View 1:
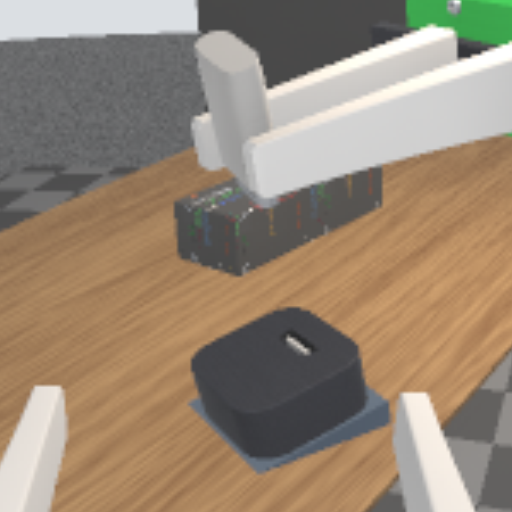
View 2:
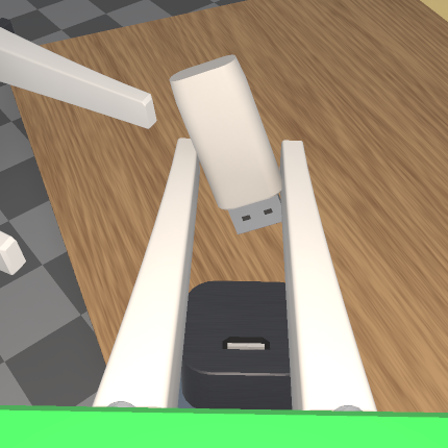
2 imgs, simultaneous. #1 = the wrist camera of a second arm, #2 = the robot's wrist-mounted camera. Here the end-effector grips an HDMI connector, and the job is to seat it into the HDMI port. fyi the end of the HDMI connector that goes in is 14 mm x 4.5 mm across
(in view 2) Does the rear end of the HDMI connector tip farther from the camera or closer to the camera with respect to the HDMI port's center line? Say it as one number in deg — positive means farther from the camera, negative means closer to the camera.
+8
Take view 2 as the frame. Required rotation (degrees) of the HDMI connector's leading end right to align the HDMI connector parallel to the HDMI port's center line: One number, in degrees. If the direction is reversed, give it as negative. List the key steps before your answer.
Leading end at (262, 223)
30 mm back along its center line: (225, 126)
If it were straight, that would be at (266, 127)
The difference has a component of 41.6 px left
At about 3.93 px/mm, that's 41.6 / 3.93 = 10.6 mm
Its rear end leans asin(10.6 / 30) = 21° that way, so its leading end points right
Final answer: -21
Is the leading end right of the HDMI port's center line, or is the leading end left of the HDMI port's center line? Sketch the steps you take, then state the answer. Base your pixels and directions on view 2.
Leading end at (262, 223), HDMI port at (246, 343)
Gap along the axis ≈ 45.5 mm
Pushed straight in, it lands at (257, 343)
Its miss has a component of 11.2 px right
Scale that way ≈ 3.28 px/mm
Offset = 11.2 / 3.28 = 3.4 mm
Final answer: right
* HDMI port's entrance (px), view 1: (297, 342)
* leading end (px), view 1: (256, 193)
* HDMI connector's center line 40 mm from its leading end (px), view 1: (230, 73)
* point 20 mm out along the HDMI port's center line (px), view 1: (282, 281)
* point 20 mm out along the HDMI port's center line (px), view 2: (247, 293)
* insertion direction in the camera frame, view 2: [-0.02, 0.87, 0.49]
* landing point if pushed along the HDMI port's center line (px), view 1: (291, 337)
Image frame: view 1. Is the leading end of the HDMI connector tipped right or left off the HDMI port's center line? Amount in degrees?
left, 1 deg
